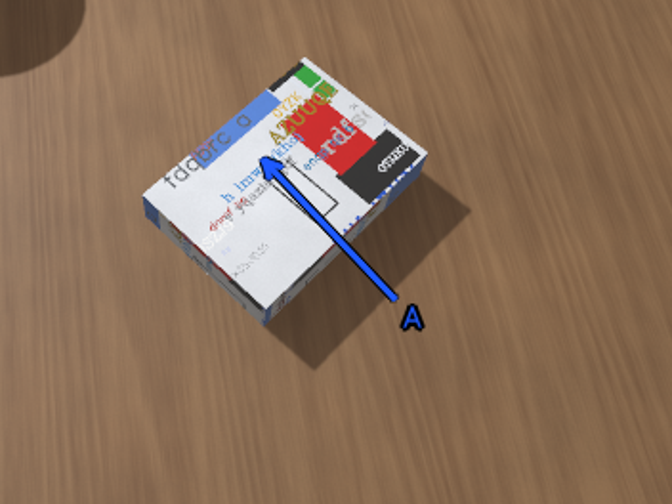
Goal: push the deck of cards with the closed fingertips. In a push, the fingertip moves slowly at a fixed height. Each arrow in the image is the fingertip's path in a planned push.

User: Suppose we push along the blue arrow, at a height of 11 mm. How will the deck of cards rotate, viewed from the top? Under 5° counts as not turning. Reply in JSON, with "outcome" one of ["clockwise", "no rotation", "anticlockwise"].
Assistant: {"outcome": "no rotation"}
